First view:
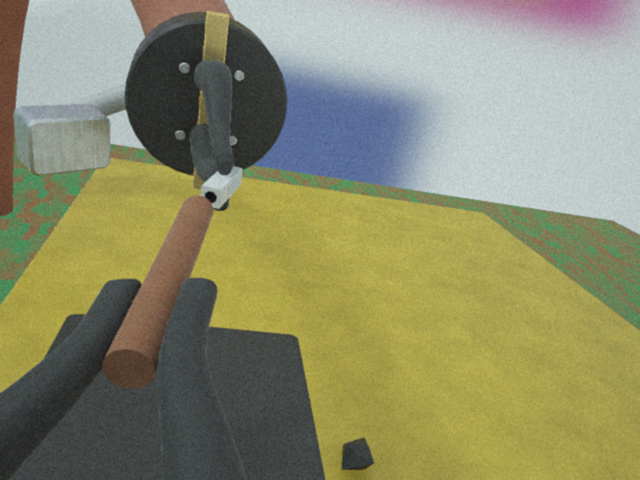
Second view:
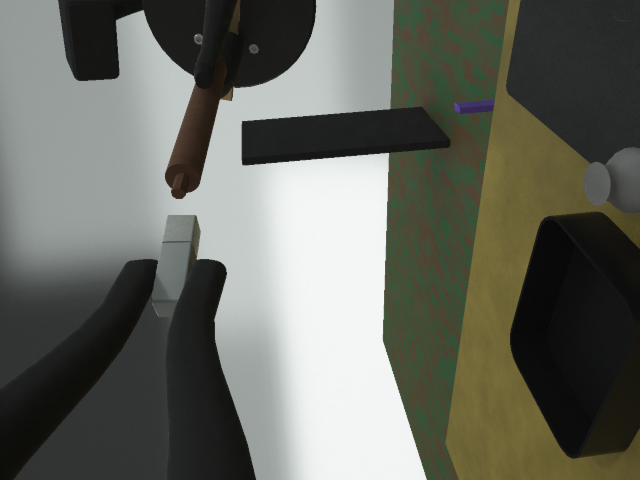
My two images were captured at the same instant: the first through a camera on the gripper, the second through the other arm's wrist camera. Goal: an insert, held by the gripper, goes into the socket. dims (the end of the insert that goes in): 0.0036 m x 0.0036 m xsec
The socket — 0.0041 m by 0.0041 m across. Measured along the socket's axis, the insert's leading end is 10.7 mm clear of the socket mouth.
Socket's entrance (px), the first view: (210, 197)
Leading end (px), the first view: (201, 200)
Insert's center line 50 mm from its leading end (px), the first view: (164, 286)
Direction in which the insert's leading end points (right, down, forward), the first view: [-0.03, -0.46, 0.89]
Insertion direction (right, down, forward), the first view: [0.17, -0.43, 0.89]
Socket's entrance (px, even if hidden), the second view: (184, 224)
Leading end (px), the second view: (178, 193)
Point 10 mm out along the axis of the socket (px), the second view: (189, 193)
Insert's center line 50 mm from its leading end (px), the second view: (203, 103)
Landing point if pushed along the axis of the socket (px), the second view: (172, 226)
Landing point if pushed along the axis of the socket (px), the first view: (213, 189)
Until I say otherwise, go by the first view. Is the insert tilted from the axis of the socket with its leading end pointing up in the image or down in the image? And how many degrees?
Up, 2°
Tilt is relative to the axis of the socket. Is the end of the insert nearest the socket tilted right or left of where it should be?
left
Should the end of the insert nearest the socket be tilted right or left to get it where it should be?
right
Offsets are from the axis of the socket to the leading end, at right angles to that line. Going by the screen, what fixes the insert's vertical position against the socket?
Bring it lower
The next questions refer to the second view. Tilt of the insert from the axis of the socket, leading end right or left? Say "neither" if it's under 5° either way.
neither
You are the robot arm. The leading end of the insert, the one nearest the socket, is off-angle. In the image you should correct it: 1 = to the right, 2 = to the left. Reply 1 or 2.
1
